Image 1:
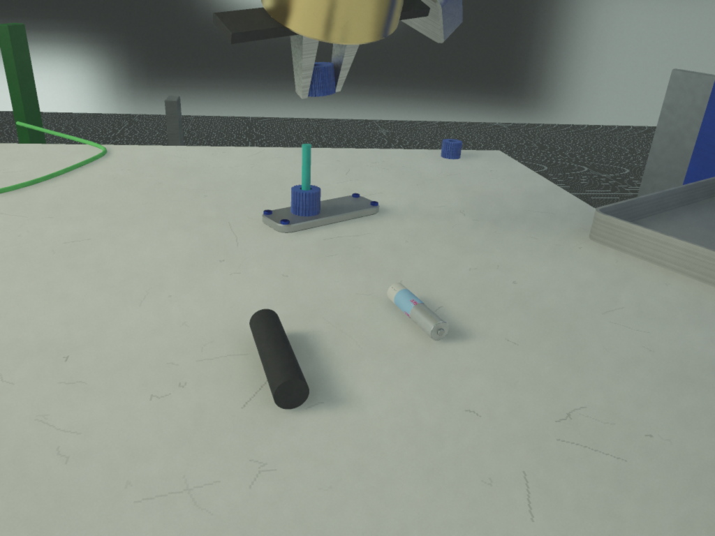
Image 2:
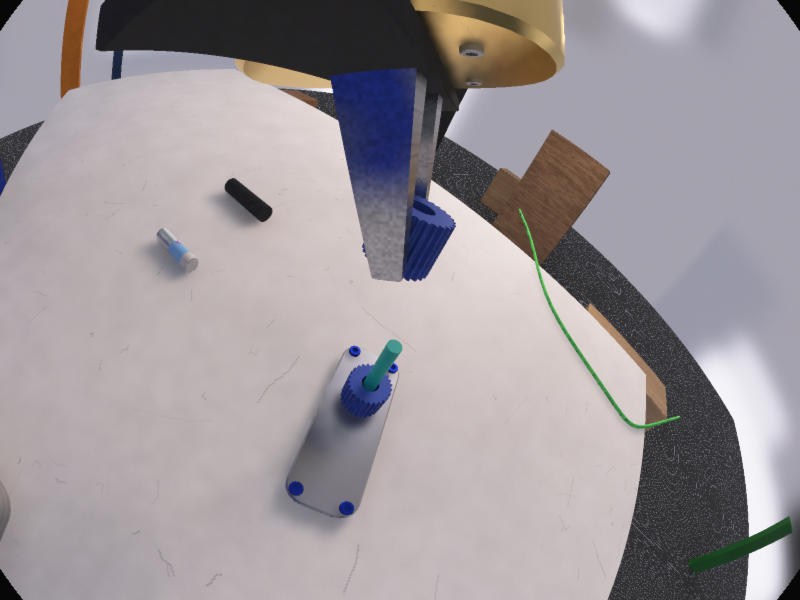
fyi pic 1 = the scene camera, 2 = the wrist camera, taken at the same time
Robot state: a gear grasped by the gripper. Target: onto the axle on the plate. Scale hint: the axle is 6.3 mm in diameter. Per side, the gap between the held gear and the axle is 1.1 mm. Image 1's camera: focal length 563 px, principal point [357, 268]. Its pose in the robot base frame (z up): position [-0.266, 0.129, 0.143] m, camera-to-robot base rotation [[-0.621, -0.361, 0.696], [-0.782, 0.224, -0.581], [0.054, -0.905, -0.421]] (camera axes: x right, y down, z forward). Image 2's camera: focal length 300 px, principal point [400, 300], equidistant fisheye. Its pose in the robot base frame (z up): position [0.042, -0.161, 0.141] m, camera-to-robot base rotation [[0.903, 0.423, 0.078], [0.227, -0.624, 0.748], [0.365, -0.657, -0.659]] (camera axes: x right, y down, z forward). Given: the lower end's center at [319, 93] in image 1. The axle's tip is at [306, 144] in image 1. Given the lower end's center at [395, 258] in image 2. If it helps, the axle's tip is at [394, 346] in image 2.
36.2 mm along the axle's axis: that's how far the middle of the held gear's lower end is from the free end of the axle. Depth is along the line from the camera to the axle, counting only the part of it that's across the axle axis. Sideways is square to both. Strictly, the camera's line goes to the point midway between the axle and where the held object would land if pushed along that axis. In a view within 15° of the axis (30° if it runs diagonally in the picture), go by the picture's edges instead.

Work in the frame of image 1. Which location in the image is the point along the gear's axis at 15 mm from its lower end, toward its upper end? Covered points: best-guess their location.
[317, 68]
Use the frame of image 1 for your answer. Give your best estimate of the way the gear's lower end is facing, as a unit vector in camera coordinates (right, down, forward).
[0.06, 0.87, 0.49]
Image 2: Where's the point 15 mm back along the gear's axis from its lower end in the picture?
[417, 214]
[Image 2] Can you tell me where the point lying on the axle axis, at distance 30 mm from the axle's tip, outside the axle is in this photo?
[429, 292]
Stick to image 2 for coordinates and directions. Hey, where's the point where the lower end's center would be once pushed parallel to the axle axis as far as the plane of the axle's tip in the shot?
[361, 330]
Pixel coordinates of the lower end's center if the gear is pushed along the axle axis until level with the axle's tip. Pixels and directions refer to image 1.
[318, 148]
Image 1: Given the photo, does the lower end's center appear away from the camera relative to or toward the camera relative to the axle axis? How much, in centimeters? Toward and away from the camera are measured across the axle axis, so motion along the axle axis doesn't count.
Toward, 1.15 cm
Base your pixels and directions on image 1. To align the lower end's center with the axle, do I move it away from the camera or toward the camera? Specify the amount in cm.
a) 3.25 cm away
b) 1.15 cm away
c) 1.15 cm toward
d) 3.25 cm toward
b
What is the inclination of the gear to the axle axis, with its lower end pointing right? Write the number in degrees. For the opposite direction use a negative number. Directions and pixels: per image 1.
7
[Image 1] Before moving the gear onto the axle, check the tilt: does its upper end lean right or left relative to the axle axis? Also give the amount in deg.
Left, 7°
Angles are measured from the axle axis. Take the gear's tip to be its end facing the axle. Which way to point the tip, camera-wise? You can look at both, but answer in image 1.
Toward the camera.
